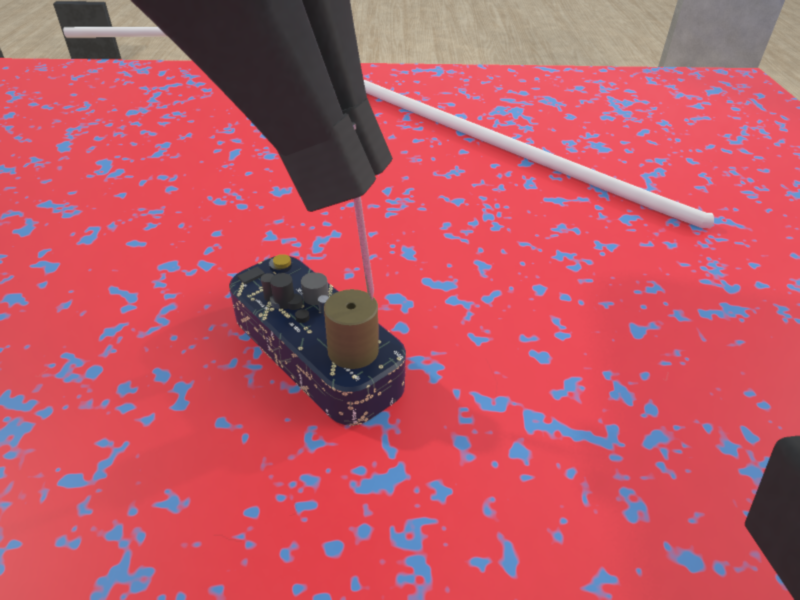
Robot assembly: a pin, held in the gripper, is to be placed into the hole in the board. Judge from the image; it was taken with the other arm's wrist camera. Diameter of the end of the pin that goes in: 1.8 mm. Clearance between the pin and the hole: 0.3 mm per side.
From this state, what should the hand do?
Tilt the pin's top 5.9° right and 9.7° toward the camera, pivoting on its tip. Shift the pin 5.4 mm left. Then push it straight in.
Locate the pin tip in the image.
x=371, y=300
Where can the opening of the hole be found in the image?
x=351, y=305
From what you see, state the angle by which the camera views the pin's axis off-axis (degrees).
58.7
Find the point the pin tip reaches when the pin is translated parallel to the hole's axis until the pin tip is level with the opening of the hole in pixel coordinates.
x=372, y=304
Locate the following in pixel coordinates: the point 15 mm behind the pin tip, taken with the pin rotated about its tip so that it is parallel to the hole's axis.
x=371, y=252
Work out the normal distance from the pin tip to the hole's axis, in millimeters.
5.4
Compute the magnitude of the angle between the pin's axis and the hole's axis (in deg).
11.4
